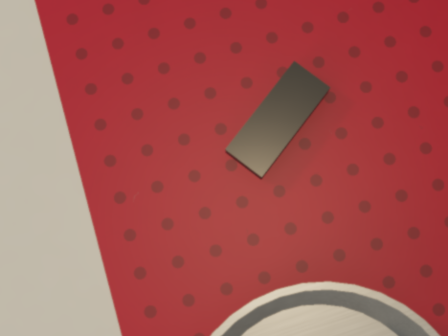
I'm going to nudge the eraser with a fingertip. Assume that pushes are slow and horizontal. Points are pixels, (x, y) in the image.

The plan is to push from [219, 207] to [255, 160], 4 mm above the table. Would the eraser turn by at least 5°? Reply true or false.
false
